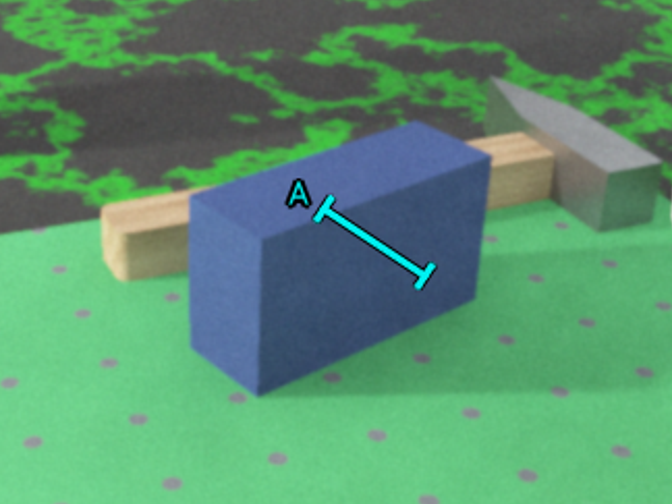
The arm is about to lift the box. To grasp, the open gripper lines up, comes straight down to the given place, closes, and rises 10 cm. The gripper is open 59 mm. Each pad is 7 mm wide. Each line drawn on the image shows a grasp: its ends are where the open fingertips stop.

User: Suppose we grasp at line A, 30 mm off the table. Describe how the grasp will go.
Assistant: It's held firmly, and lifts cleanly.
